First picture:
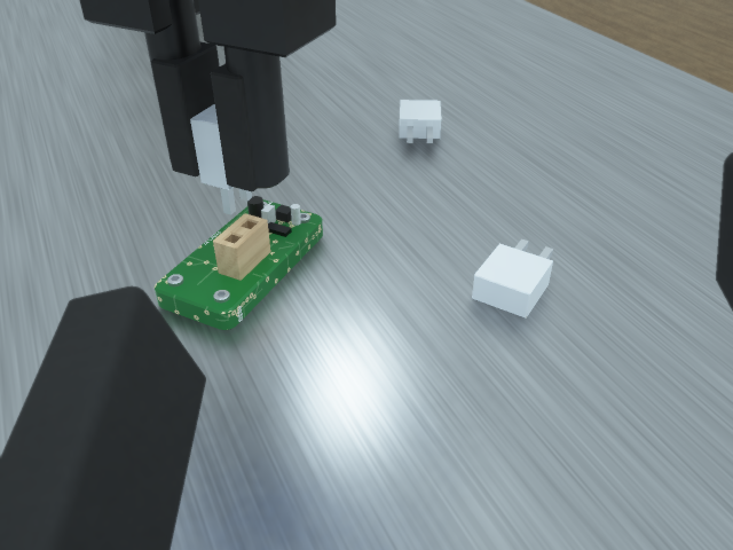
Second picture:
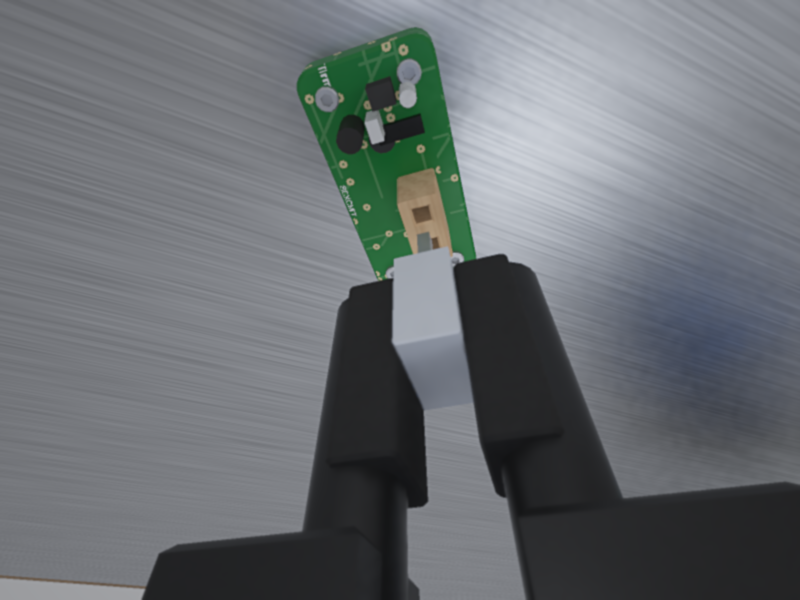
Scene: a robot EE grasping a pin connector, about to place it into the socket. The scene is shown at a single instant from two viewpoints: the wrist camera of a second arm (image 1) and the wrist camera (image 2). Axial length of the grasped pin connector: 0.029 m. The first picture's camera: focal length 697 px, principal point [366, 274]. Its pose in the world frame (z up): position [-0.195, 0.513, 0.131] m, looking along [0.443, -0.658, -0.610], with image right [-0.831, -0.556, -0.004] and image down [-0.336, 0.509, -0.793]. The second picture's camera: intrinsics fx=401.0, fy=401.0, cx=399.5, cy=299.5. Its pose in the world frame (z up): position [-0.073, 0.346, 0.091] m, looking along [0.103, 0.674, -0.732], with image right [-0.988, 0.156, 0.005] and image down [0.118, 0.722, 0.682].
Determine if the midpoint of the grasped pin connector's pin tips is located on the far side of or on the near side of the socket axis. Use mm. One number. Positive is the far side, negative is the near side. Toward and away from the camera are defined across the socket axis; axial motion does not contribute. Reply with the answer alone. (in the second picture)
-0.3
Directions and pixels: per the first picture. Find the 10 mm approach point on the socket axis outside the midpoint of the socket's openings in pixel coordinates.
[236, 200]
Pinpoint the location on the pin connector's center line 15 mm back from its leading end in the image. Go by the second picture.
[434, 307]
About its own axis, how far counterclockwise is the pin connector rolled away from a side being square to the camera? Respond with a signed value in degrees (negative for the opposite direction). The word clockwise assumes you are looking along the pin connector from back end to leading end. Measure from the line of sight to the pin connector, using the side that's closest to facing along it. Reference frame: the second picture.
9
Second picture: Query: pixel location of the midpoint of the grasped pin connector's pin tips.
[429, 254]
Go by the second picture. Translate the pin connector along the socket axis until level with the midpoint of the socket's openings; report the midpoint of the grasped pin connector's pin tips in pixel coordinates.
[426, 230]
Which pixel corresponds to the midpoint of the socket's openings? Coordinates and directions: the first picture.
[240, 230]
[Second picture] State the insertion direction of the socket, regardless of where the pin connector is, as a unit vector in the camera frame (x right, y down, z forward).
[-0.01, -0.68, 0.73]
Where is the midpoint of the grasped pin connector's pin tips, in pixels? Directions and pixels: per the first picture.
[238, 205]
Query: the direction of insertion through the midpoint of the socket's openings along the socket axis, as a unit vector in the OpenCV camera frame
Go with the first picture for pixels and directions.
[0.00, 0.79, 0.61]
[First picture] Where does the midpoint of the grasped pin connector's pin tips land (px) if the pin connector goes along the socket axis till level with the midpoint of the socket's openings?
[241, 230]
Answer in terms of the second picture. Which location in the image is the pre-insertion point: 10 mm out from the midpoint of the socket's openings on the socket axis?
[429, 260]
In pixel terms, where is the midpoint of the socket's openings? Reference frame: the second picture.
[426, 231]
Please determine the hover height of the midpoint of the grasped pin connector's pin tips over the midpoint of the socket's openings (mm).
8.5
